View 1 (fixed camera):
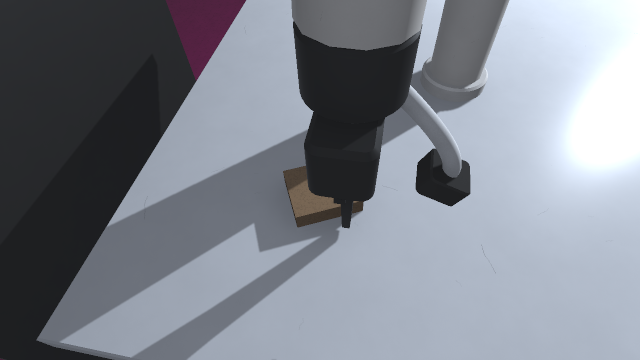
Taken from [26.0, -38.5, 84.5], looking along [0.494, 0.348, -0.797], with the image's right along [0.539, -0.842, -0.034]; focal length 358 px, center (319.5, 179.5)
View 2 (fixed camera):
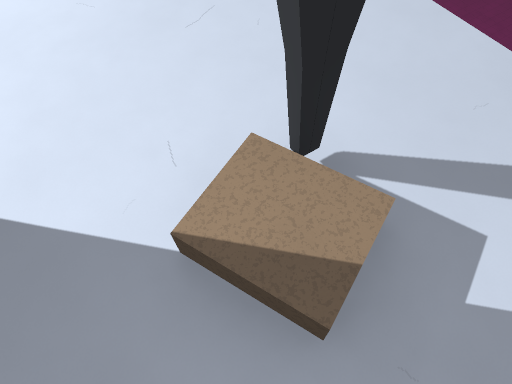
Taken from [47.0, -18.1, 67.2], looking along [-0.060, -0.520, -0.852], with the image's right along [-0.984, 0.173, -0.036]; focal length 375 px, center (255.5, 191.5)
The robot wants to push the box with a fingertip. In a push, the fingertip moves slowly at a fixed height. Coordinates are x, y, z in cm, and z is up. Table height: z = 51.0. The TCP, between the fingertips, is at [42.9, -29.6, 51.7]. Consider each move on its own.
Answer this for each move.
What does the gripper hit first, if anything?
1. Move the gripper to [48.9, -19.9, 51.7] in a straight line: The box
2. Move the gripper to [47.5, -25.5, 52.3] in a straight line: The box
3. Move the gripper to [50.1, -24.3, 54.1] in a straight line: The box
